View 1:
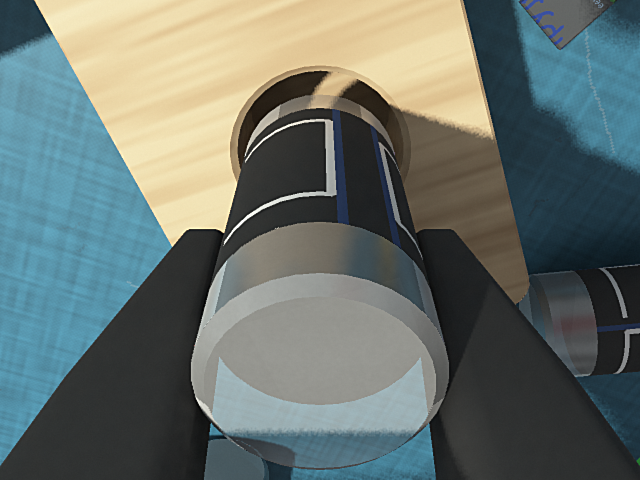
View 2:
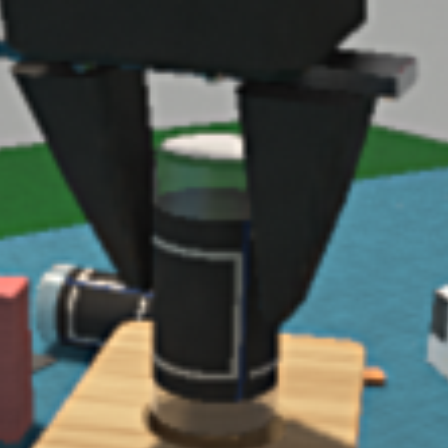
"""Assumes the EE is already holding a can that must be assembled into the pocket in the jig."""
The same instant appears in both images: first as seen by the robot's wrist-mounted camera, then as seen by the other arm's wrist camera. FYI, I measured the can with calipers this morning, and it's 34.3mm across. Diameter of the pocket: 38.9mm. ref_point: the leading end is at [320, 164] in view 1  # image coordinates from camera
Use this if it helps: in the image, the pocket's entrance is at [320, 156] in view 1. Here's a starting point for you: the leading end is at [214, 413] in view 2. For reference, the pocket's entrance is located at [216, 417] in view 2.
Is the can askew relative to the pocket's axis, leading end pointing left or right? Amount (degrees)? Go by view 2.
0°
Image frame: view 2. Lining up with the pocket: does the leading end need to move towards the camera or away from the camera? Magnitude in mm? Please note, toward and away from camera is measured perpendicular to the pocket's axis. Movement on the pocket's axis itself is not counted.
1 mm away
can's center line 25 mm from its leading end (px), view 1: [320, 215]
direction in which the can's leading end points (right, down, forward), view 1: [0.00, -0.51, 0.86]
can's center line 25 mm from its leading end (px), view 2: [216, 327]
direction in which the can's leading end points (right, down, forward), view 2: [-0.04, 0.92, 0.38]
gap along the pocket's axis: 2 mm
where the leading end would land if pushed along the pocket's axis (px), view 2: [214, 418]
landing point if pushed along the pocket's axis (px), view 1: [320, 161]
